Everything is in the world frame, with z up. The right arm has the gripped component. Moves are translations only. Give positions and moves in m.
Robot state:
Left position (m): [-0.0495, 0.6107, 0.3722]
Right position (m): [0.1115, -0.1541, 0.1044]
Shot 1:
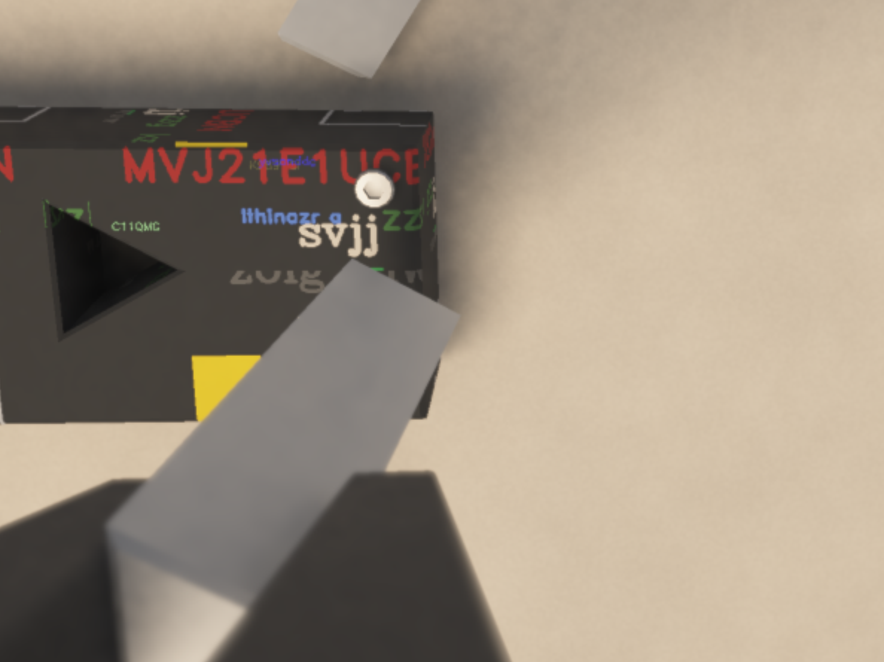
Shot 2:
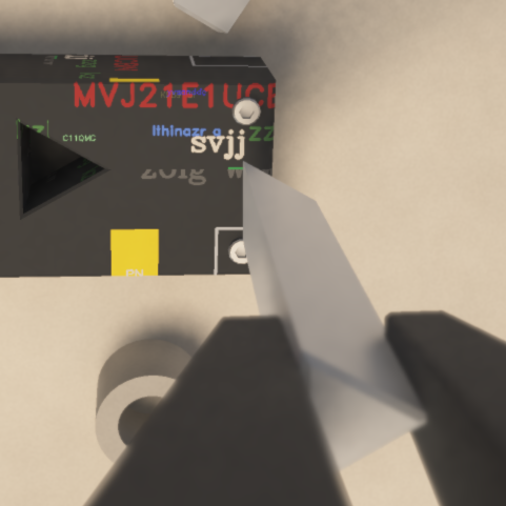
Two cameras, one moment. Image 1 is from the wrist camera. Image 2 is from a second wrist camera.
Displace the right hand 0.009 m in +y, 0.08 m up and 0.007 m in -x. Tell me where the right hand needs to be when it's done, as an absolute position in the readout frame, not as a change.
[0.1045, -0.1451, 0.1844]
